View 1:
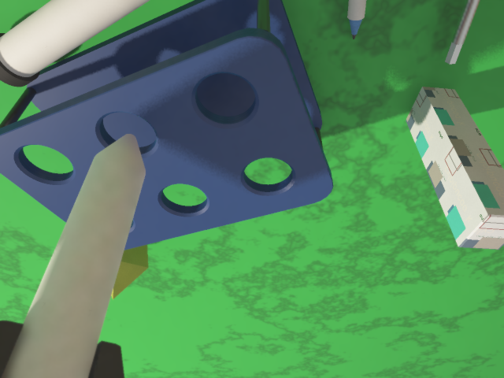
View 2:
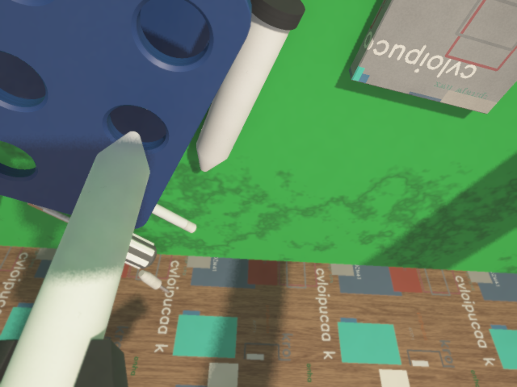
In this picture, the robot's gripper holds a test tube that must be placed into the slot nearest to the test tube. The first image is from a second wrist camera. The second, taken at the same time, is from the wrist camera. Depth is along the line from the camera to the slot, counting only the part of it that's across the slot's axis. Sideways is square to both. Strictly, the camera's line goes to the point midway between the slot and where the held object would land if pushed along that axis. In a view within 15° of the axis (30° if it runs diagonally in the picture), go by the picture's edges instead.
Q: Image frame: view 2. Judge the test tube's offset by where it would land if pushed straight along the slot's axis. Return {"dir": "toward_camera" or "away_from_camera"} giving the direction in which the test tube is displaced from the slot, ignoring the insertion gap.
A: {"dir": "away_from_camera"}

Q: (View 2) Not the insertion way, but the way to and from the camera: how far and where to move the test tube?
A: 1.5 mm closer to the camera
